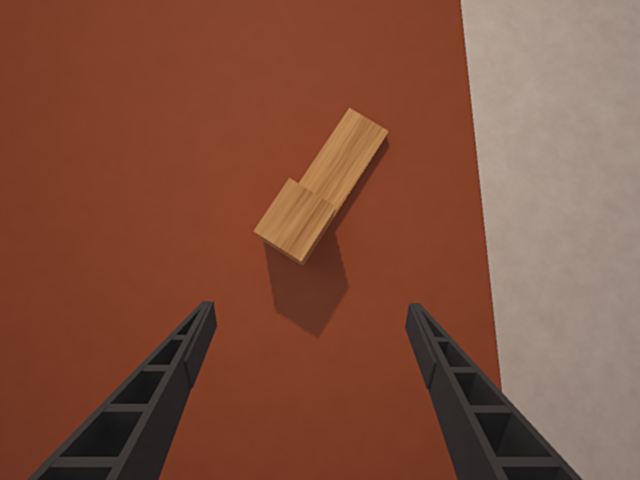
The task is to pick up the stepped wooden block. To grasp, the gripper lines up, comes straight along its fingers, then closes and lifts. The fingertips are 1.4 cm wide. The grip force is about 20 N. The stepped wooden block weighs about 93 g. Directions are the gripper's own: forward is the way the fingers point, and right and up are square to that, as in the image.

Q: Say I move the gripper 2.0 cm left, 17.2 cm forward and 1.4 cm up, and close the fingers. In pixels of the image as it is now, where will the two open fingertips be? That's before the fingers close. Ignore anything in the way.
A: [243, 174] and [337, 176]

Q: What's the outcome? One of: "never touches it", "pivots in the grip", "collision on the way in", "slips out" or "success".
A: slips out
